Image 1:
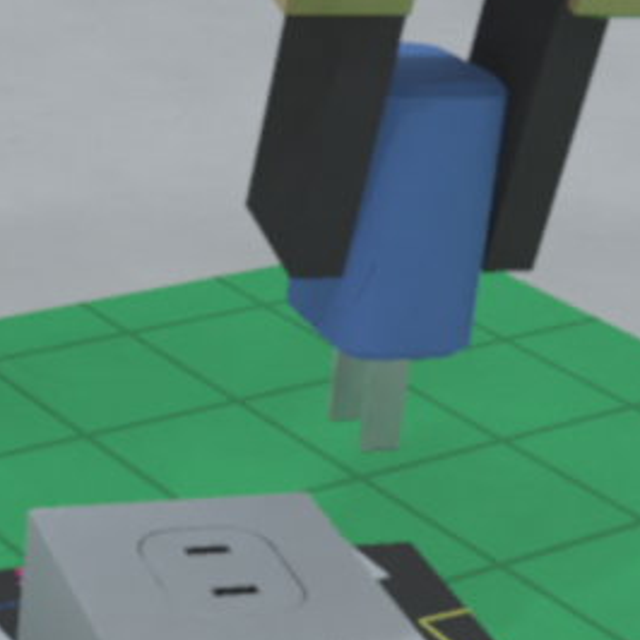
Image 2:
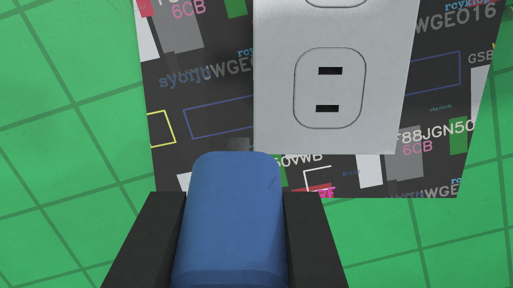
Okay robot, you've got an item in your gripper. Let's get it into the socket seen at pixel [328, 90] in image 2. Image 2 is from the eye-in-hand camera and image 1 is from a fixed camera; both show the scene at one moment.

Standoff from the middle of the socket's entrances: 0.0137 m
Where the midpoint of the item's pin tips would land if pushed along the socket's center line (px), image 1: (349, 509)
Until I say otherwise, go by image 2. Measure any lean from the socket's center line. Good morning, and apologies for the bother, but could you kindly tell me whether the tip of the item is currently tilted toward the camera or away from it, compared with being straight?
Toward
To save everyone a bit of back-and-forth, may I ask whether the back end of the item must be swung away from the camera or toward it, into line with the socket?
Toward
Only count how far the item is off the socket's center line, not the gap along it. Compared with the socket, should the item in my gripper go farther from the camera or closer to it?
It should go closer to the camera.
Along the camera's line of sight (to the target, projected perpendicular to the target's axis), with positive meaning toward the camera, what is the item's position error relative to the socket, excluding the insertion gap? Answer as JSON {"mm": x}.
{"mm": -12.0}
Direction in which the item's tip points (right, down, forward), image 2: [0.00, -0.53, 0.85]
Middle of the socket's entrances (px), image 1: (221, 570)
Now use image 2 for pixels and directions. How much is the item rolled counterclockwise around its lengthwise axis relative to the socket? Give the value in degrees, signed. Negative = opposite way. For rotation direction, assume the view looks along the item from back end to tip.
0
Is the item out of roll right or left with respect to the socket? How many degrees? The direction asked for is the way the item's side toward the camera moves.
0°
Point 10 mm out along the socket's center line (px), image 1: (228, 512)
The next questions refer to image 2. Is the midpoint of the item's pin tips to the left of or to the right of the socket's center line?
Left
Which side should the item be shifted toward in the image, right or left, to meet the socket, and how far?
Right, 29.9 mm
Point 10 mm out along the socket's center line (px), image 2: (333, 103)
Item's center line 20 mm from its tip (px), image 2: (236, 198)
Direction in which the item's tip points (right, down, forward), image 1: [-0.06, 0.92, 0.40]
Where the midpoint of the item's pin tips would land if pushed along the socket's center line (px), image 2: (240, 135)
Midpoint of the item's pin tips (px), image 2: (239, 156)
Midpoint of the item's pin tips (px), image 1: (361, 434)
